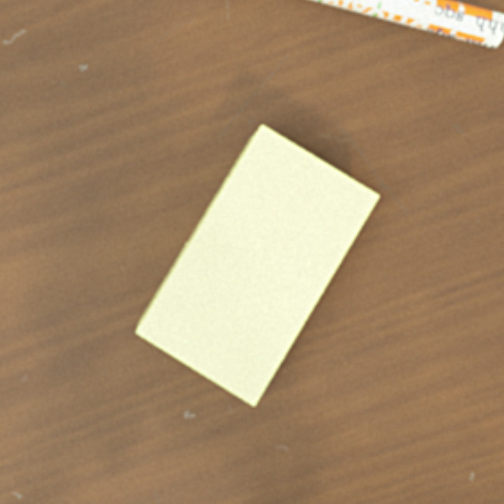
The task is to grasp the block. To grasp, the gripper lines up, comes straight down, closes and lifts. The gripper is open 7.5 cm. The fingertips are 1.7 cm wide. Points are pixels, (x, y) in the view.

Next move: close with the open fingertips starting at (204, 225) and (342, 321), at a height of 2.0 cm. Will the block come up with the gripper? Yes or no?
No
